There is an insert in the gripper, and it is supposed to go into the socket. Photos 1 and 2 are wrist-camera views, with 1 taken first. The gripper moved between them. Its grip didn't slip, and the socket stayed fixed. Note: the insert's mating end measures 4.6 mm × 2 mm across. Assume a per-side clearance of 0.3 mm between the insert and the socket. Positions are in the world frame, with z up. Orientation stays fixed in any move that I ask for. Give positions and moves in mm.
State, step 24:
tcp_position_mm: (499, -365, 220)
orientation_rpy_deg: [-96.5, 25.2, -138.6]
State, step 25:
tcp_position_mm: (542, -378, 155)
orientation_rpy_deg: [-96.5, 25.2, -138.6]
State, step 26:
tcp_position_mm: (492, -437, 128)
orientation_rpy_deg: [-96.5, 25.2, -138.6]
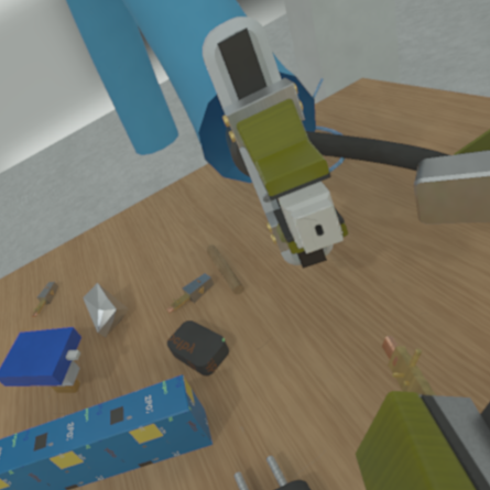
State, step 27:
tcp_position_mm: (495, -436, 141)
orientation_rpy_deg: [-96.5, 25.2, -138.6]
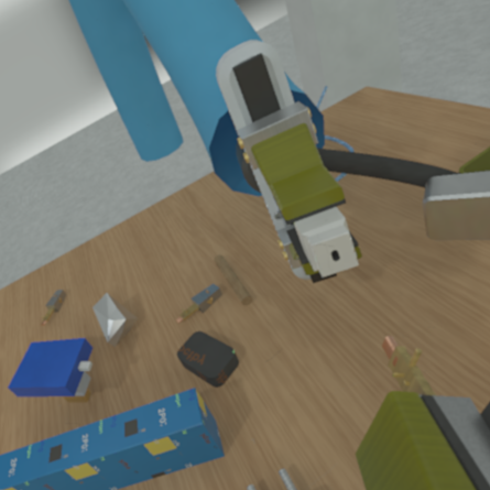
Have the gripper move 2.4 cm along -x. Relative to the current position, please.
(-24, 0, 0)

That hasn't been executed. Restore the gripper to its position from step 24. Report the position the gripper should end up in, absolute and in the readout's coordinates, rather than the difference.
(499, -365, 220)
